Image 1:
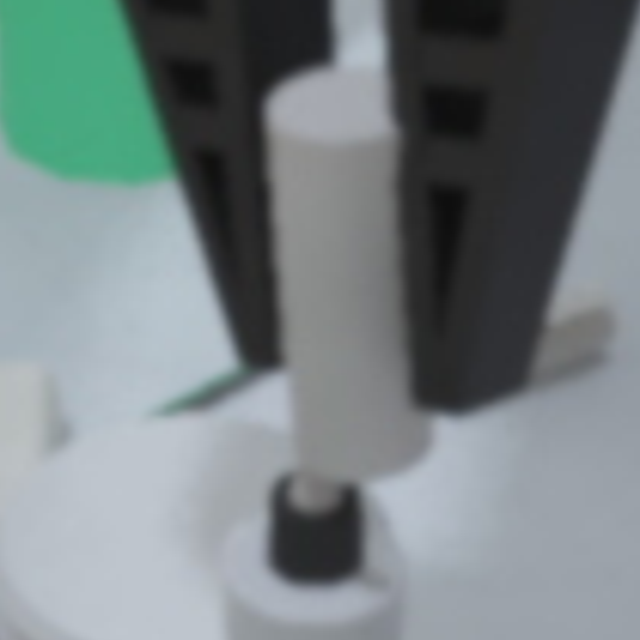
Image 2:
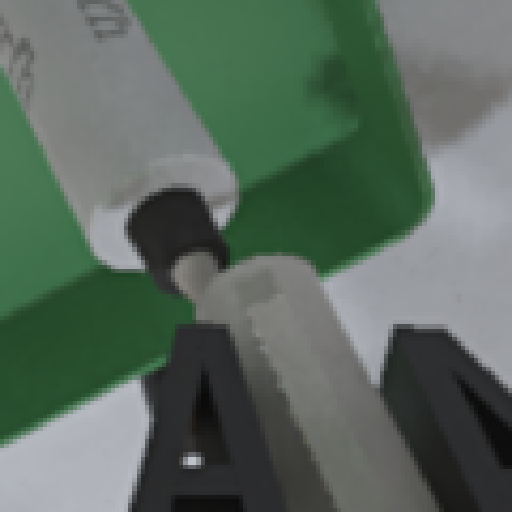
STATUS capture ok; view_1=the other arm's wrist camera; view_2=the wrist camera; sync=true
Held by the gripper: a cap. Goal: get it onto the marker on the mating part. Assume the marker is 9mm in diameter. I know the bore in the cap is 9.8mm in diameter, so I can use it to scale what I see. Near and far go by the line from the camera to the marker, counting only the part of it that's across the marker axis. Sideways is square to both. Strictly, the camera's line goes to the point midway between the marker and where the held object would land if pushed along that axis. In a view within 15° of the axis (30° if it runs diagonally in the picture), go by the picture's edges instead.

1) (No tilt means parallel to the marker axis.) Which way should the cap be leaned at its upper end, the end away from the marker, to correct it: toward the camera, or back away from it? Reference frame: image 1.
Toward the camera
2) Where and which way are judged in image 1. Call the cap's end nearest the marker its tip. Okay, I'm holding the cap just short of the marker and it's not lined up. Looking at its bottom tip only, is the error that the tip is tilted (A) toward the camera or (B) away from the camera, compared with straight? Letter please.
A
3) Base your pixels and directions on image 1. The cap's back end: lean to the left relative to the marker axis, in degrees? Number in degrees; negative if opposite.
4
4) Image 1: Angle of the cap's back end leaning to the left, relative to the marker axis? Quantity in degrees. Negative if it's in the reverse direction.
4
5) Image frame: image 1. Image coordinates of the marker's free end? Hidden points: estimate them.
x=317, y=451
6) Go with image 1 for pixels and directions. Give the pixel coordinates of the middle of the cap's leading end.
x=363, y=442
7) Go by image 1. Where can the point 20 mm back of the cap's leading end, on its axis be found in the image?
x=354, y=238
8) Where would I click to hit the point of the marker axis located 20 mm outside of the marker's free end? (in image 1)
x=321, y=255
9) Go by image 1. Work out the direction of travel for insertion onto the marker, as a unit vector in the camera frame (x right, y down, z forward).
[0.09, 0.75, 0.66]
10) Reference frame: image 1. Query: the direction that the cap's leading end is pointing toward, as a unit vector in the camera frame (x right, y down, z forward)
[0.15, 0.77, 0.62]
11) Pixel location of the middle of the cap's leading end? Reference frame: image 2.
x=255, y=296
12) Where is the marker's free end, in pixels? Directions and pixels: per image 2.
x=213, y=303
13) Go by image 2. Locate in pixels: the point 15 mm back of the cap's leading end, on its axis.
x=315, y=422
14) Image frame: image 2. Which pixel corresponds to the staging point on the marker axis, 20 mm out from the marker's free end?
x=305, y=470
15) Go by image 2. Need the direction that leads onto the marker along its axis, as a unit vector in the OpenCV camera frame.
[-0.26, -0.65, 0.71]
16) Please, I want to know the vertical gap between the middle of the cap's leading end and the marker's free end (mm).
1.7
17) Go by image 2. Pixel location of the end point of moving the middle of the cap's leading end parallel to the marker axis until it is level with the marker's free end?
x=248, y=283
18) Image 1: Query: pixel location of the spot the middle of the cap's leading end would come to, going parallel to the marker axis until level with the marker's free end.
x=362, y=457
